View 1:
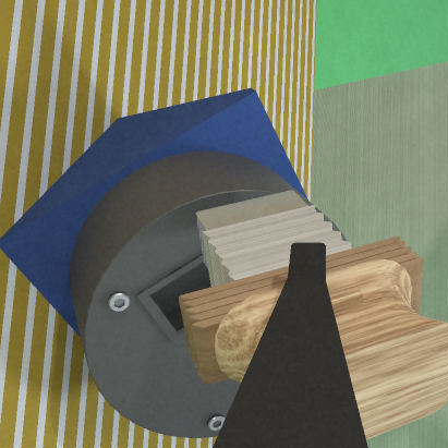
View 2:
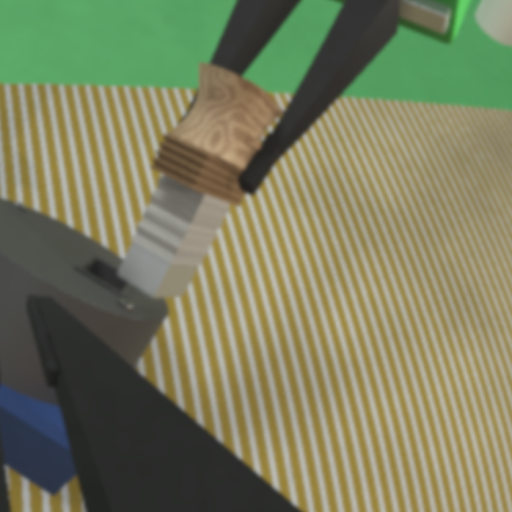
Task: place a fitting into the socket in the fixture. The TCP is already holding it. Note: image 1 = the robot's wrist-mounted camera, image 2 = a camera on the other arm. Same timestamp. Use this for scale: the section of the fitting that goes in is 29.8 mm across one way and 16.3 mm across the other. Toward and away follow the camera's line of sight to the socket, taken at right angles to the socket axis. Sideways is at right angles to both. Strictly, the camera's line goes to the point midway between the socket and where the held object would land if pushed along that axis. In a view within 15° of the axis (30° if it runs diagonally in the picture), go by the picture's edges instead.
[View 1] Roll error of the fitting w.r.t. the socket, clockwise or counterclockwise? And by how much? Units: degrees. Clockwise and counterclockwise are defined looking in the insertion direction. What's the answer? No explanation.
Clockwise, 19.8°
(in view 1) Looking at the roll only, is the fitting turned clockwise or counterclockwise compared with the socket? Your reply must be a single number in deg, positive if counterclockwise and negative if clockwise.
-19.8
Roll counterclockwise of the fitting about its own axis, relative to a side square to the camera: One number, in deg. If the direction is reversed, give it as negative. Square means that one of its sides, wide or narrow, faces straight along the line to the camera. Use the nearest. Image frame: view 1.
-25.5
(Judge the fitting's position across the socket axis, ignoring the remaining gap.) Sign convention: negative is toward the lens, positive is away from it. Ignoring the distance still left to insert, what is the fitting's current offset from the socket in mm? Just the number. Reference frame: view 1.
-16.0
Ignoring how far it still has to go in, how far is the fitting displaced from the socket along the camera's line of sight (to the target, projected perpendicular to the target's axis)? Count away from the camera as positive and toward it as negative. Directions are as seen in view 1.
-16.0 mm
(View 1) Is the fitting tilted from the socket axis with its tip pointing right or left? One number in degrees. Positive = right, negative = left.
+2.4
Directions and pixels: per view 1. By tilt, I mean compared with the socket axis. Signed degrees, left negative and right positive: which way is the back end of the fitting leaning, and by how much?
-2.4°
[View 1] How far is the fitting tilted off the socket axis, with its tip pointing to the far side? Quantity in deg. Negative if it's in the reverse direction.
-3.3
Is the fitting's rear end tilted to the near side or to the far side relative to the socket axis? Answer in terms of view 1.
Far side
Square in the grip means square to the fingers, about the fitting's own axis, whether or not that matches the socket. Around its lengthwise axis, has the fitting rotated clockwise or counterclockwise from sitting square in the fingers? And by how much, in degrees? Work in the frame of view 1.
Counterclockwise, 2.0°
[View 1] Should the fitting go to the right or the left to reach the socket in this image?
The left
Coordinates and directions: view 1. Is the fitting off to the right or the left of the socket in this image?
The right
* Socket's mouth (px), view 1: [205, 289]
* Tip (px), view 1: [247, 223]
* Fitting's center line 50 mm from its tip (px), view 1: [315, 317]
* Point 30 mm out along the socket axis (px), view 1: [235, 339]
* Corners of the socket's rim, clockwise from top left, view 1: [150, 297], [234, 245], [256, 282], [177, 333]
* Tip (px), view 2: [150, 286]
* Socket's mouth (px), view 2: [108, 272]
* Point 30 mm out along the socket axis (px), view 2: [145, 207]
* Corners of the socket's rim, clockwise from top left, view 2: [83, 268], [98, 256], [131, 276], [120, 291]
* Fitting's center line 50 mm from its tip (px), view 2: [211, 161]
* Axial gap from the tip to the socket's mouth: 0.87 cm
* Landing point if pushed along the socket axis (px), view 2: [138, 306]
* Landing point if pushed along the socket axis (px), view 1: [238, 213]
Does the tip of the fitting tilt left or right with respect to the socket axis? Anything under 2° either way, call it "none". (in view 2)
Right
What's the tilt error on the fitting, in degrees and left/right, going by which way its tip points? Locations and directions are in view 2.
3.3° right
